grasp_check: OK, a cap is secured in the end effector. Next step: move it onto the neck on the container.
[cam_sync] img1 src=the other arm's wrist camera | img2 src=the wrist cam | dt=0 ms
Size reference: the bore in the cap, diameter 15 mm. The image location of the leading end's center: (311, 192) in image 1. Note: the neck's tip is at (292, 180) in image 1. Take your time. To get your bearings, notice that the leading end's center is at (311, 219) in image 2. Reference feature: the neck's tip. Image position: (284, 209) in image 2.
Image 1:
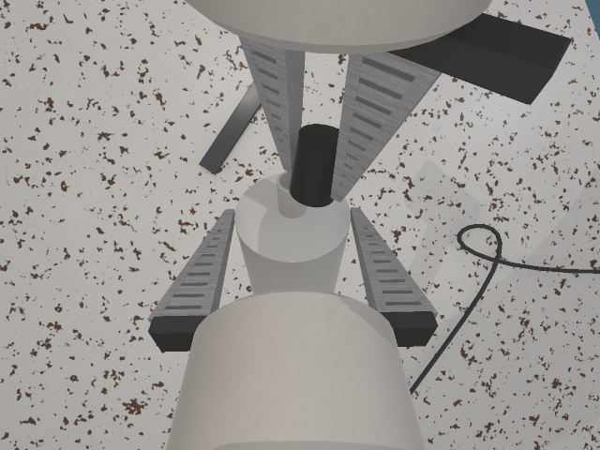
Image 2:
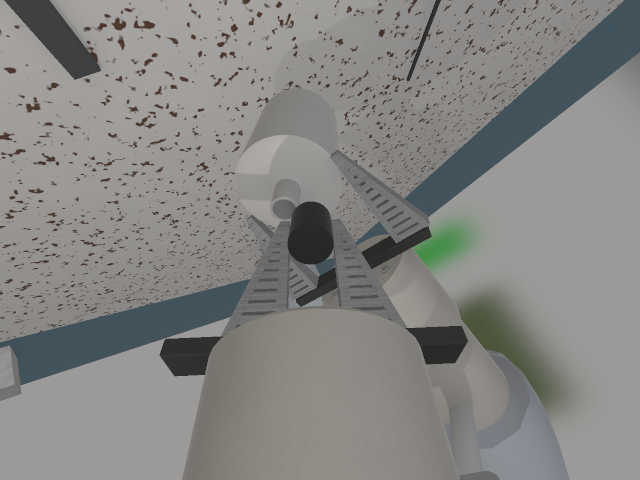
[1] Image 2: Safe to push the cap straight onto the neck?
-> No. Swing the cap's tail end 12° away from the camera, pivoting on its leading end. Move the cap 13.1 mm left and 1.4 mm towards the camera. Then slide it straight on.
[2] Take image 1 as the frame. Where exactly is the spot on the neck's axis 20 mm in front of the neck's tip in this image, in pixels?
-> (291, 142)
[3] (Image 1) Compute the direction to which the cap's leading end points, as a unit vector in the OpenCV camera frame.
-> [-0.15, 0.72, 0.67]
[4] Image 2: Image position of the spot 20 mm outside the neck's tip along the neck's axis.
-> (279, 236)
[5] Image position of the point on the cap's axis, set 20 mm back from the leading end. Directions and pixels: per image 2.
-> (310, 239)
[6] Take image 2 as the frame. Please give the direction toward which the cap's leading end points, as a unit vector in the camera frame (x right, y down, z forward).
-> [-0.01, -0.45, 0.89]
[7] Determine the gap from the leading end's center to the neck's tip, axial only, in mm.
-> 3.6 mm
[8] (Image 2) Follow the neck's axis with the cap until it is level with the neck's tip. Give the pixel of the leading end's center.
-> (311, 215)
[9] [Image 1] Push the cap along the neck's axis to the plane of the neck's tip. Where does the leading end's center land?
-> (311, 198)
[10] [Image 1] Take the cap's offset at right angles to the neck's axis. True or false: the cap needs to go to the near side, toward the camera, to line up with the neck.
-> False
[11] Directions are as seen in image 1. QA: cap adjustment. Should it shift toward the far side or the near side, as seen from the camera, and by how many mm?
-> Far side, 10.3 mm
